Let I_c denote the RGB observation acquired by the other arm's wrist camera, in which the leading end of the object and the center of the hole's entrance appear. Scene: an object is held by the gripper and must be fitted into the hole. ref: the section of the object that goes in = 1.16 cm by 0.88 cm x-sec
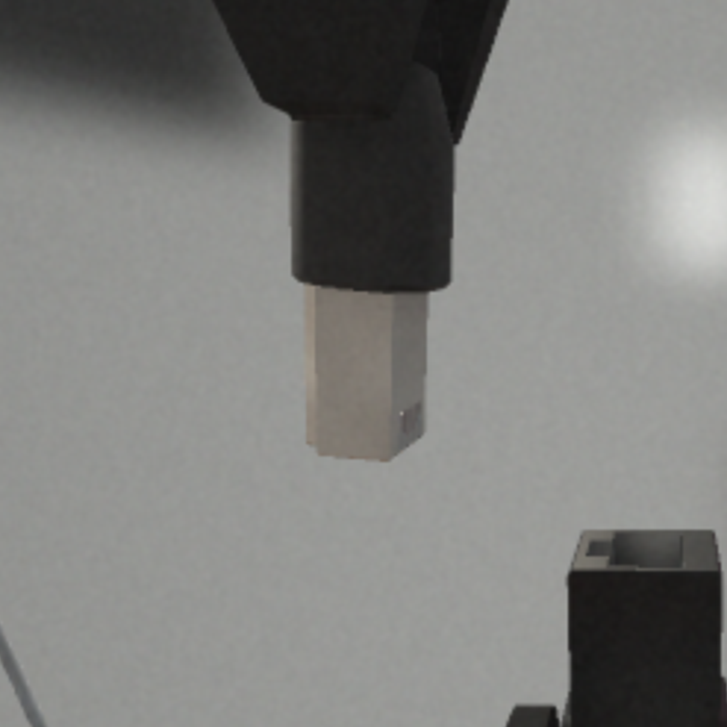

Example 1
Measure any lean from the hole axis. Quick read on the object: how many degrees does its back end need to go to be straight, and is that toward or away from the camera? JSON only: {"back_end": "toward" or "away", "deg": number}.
{"back_end": "away", "deg": 3}
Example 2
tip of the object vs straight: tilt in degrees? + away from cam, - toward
+3°
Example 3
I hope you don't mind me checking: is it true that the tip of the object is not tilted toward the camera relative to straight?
Yes
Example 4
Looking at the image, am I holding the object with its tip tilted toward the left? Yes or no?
Yes
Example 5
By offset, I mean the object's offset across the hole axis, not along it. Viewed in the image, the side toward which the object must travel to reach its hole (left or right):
Right
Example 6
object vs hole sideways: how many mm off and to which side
25 mm, left
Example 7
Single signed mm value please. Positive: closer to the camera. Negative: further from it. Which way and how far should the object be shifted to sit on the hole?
5
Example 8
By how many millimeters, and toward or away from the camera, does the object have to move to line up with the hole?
5 mm toward the camera.
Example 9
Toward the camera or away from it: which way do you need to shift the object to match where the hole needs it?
Toward
